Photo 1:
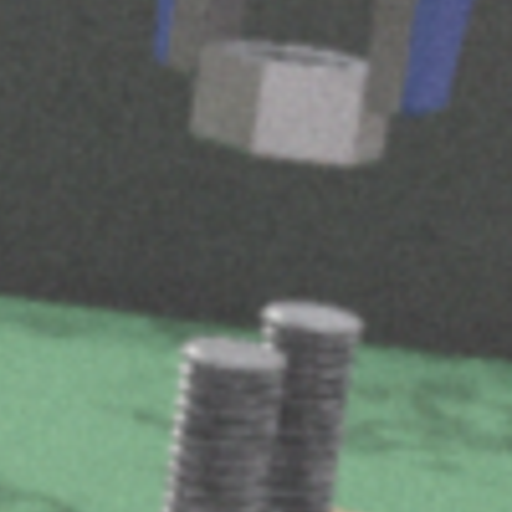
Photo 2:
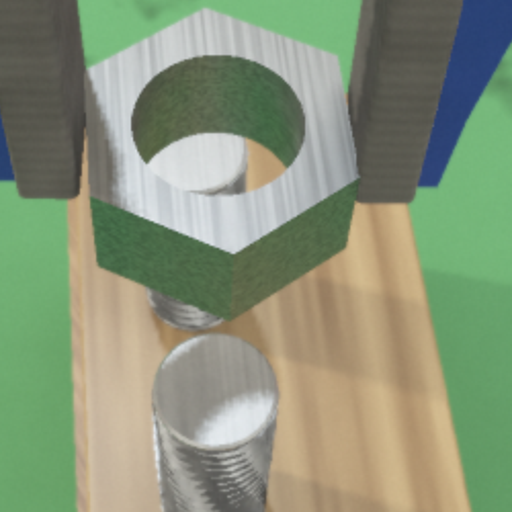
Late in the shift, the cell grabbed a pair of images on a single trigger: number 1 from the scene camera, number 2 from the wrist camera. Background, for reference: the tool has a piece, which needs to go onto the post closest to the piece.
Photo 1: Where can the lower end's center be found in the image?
(285, 145)

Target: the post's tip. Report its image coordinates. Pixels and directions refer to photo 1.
(235, 350)

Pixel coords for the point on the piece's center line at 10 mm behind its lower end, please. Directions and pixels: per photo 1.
(295, 81)

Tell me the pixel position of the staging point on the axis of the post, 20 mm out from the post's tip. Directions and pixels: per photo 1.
(253, 222)

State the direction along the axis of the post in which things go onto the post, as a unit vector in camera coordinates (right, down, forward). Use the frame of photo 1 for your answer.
[-0.12, 0.98, 0.14]

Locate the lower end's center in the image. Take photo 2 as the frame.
(216, 198)

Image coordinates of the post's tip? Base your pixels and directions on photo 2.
(215, 388)

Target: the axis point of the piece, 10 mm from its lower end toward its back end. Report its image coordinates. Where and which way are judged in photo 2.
(217, 143)

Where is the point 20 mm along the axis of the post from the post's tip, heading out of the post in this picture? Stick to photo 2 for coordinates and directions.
(216, 313)

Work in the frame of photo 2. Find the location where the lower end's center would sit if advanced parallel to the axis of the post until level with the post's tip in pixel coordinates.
(214, 329)

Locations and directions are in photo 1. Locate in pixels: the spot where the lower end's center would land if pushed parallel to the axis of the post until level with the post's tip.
(256, 343)

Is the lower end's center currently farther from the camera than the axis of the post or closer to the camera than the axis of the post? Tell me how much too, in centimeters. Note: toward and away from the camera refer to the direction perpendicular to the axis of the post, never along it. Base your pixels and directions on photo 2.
0.8 cm farther

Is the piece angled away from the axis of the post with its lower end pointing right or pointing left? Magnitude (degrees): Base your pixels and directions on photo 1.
1 degree left
